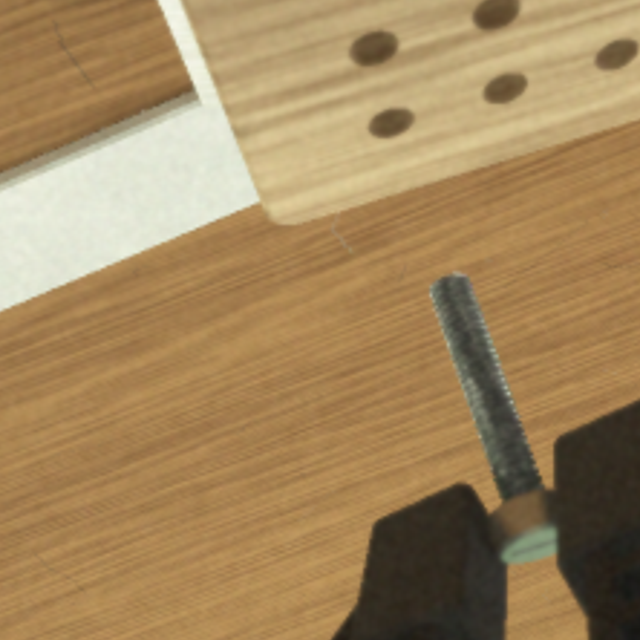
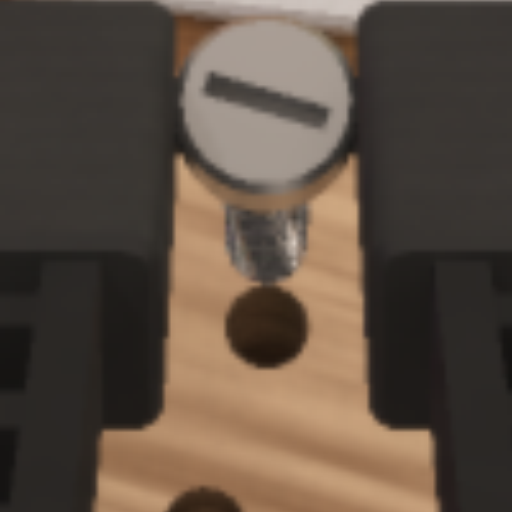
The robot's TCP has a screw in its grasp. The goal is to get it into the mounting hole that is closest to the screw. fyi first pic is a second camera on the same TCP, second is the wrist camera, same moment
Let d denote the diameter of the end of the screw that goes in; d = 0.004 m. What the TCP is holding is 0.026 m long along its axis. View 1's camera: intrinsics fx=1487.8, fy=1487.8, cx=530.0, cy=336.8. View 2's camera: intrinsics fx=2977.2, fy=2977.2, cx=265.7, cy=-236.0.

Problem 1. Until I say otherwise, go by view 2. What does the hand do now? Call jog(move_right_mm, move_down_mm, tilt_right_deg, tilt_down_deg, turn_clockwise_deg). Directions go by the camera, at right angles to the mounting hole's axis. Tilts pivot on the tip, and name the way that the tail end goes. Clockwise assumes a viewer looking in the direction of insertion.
jog(0.0, 0.3, 0, 0, 0)
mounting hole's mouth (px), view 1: (391, 123)
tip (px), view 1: (449, 284)
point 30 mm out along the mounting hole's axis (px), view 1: (486, 393)
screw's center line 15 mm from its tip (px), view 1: (500, 429)
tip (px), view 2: (266, 245)
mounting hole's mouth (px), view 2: (267, 326)
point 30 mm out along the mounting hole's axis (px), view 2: (267, 193)
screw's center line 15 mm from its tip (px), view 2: (266, 168)
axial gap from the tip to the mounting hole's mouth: 18.5 mm
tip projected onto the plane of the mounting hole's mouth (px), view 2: (266, 321)
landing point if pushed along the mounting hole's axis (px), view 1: (392, 124)
